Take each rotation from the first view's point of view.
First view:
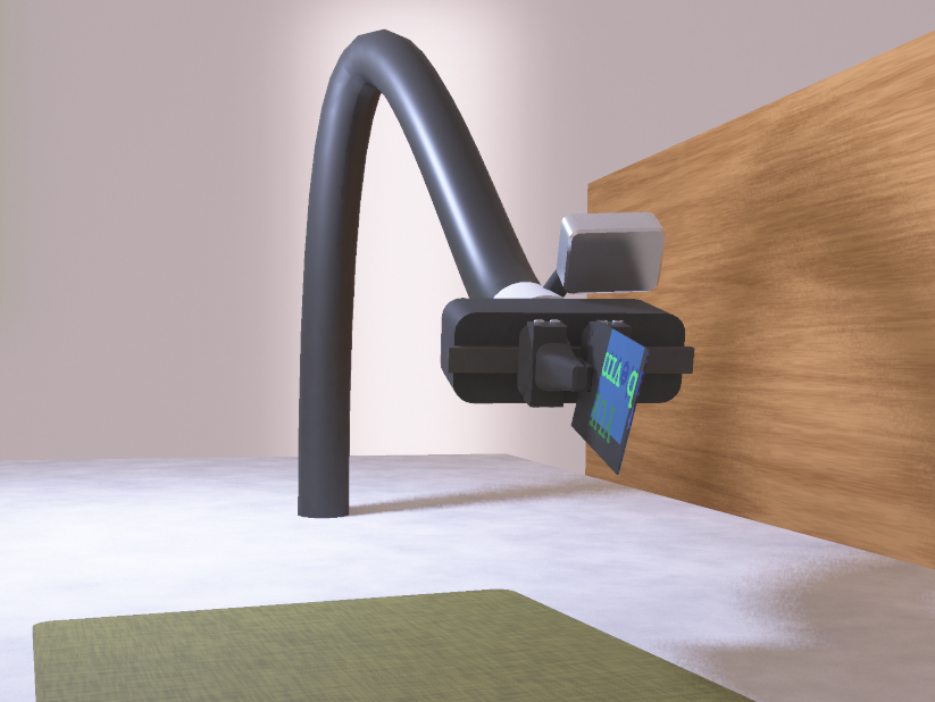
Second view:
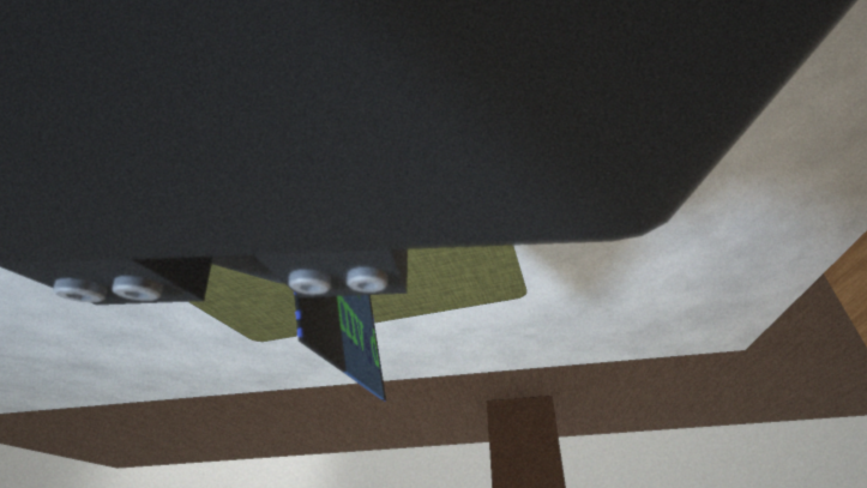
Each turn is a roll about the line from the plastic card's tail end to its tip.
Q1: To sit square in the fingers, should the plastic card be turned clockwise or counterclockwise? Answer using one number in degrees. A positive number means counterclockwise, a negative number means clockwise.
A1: 11

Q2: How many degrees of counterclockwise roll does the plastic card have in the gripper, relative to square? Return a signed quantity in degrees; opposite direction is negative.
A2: -11

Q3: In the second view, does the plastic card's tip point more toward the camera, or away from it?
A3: Away
